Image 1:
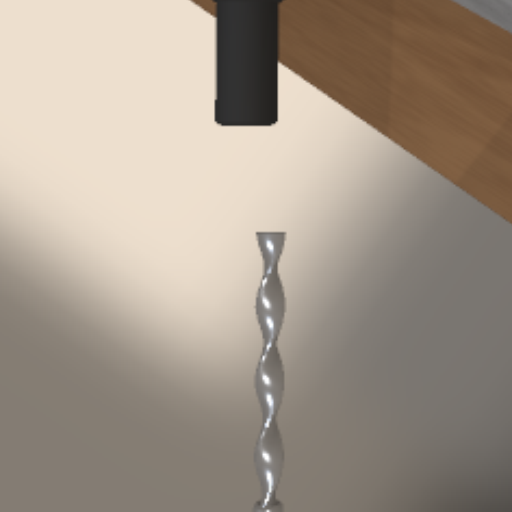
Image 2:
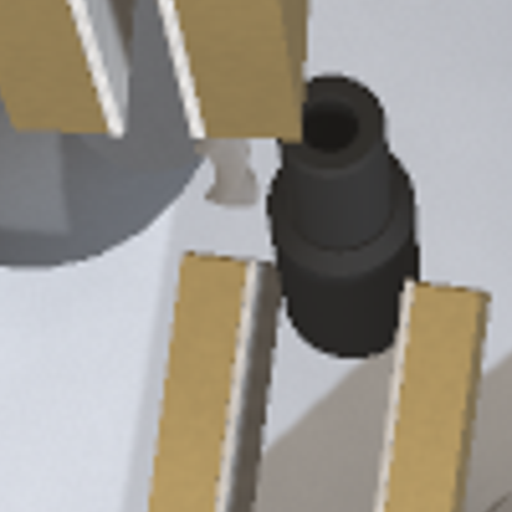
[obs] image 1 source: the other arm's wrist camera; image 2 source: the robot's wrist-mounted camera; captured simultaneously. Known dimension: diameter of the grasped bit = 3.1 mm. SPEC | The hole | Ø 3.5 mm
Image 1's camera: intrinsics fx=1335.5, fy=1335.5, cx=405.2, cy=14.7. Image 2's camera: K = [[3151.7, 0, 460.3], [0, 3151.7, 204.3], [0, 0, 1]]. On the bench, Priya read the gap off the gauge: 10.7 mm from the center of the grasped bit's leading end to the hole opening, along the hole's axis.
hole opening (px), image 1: (246, 124)
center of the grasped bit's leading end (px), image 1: (271, 232)
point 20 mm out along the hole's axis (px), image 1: (244, 305)
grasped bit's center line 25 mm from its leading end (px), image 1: (268, 475)
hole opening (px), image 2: (330, 123)
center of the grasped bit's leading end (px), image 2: (233, 196)
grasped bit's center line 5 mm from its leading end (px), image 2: (226, 166)
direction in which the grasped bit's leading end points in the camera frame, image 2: [0.01, 0.34, 0.94]
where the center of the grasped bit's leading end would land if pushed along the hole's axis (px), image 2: (246, 256)
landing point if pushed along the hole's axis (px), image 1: (272, 129)
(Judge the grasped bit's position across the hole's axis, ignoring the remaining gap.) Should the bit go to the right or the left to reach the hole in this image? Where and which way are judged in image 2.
The right
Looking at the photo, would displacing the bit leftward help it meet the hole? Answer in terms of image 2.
No
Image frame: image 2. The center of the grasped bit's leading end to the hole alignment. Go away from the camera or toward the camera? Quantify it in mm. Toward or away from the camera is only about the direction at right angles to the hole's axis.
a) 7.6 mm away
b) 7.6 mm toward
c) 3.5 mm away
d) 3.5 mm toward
a
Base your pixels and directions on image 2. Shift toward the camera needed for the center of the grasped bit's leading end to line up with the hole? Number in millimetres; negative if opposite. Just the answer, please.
-7.6
